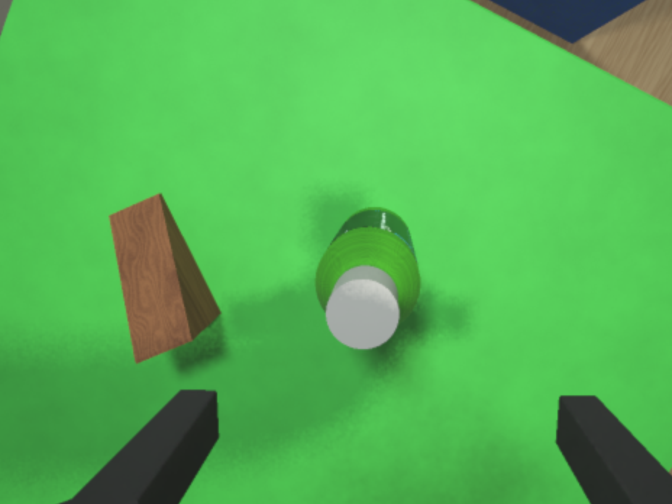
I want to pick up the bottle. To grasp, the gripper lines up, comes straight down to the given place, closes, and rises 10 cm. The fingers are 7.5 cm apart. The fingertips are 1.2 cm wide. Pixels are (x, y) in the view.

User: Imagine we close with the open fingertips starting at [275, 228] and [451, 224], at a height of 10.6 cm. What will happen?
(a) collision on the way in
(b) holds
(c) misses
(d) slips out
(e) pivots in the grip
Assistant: c
